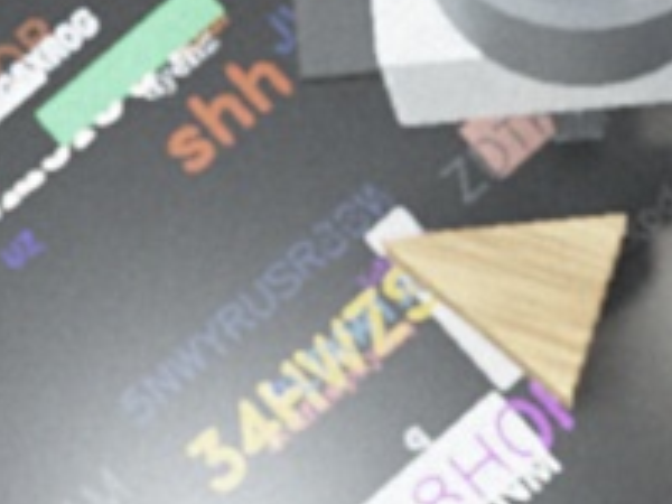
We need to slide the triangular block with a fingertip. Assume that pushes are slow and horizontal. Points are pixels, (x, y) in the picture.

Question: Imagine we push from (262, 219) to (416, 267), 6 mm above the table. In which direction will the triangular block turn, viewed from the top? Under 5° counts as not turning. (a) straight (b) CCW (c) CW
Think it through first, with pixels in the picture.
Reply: In the picture, it goes mostly right.
The center of mass is at (525, 293). Projected to the push's height, it's at (525, 299).
The push's line passes through the center of mass.
Pushing right, through the center of mass, slides it with almost no turn.
Answer: a
